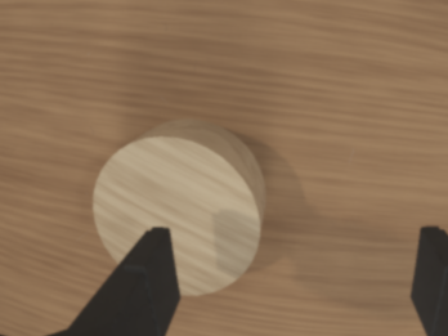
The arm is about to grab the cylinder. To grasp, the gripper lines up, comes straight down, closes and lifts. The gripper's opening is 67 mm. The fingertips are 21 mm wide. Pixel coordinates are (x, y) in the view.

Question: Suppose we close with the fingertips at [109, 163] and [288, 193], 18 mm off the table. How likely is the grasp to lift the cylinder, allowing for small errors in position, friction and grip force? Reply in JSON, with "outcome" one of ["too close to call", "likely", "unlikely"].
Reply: {"outcome": "too close to call"}
